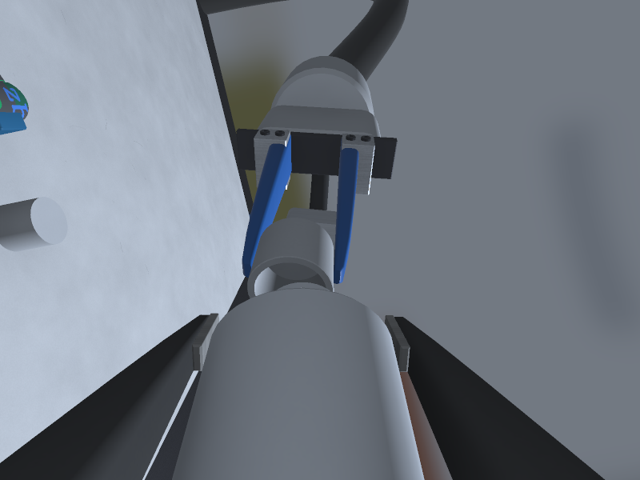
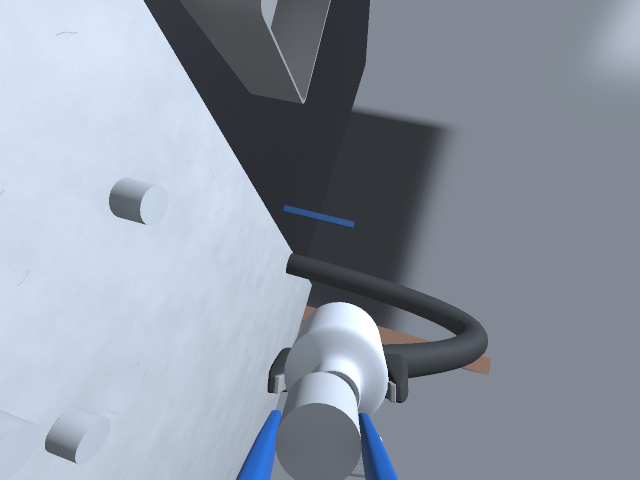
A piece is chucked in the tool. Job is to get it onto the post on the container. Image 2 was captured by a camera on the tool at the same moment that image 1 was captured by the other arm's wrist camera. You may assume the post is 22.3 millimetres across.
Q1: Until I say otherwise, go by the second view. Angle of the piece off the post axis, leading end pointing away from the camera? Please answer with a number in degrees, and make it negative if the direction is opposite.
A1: 1

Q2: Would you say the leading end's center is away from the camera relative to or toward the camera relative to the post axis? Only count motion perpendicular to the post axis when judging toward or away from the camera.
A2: away

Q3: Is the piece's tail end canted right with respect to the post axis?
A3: yes

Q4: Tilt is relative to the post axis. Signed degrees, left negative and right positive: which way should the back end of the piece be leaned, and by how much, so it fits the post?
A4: -3°
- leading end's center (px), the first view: (290, 291)
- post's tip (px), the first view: (302, 309)
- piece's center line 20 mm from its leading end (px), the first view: (295, 254)
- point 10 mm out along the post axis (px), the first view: (303, 287)
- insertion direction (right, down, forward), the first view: [0.02, 0.57, -0.82]
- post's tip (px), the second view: (333, 396)
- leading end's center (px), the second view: (321, 406)
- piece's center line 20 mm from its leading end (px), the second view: (318, 439)
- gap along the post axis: 7 mm
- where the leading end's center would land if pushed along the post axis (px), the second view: (323, 396)
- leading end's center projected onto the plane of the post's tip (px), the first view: (289, 308)
